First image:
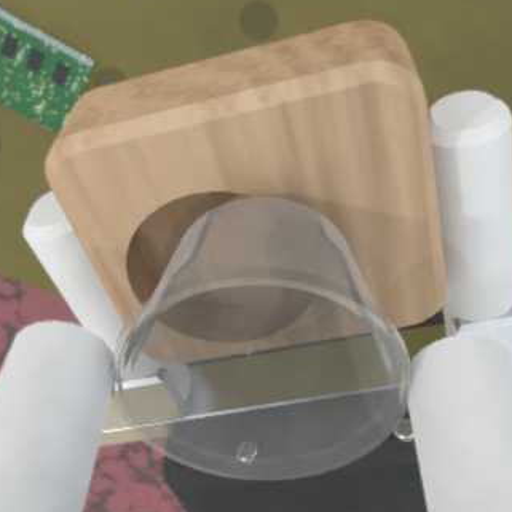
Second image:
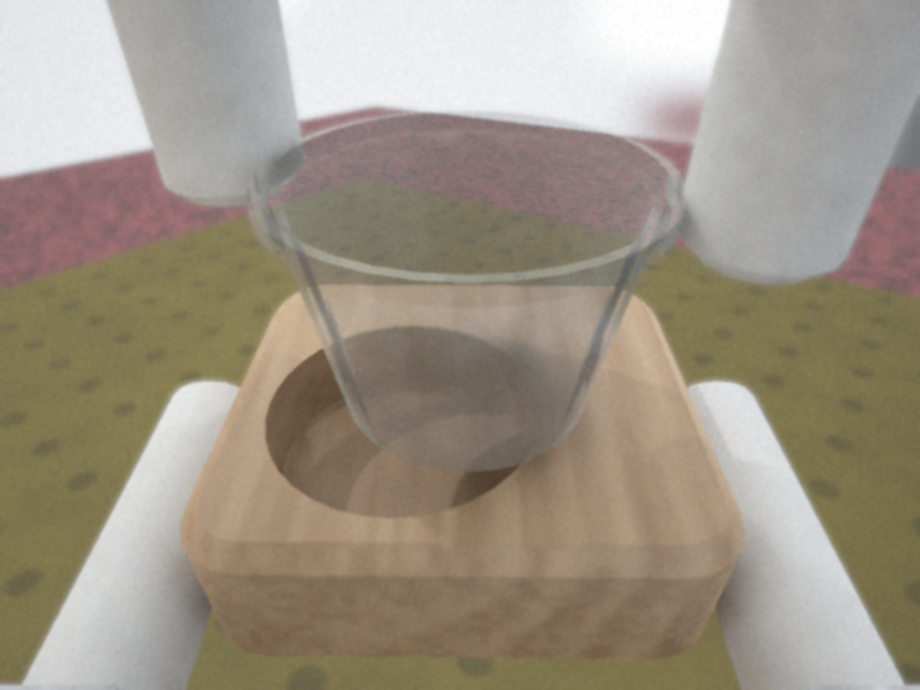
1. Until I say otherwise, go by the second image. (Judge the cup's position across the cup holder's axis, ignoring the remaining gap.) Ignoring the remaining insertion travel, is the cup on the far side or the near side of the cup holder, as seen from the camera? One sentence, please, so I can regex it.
It is on the far side.

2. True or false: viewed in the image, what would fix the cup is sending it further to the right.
False
